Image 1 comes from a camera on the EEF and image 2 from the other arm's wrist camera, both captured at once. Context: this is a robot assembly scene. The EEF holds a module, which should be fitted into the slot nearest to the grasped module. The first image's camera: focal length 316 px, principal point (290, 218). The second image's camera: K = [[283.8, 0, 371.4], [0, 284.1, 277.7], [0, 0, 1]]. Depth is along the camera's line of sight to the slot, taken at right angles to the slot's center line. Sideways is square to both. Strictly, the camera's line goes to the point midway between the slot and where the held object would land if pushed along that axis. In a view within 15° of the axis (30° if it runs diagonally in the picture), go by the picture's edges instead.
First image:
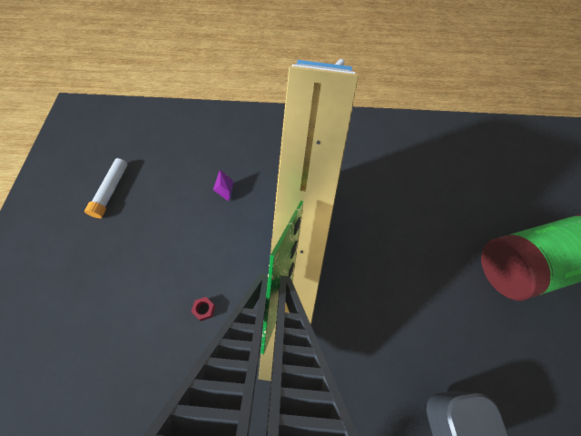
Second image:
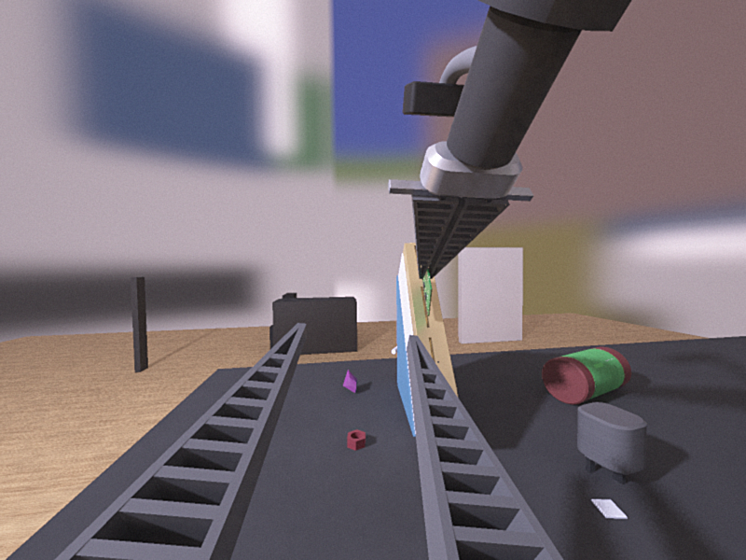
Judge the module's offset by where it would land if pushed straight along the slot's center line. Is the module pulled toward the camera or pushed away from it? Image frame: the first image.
pulled
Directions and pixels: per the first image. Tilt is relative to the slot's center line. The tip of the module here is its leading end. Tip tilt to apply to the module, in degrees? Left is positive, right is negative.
+8°
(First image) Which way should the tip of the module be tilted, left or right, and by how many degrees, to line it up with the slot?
Left, 8 degrees
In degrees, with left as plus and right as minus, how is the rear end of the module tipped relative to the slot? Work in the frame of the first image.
+8°
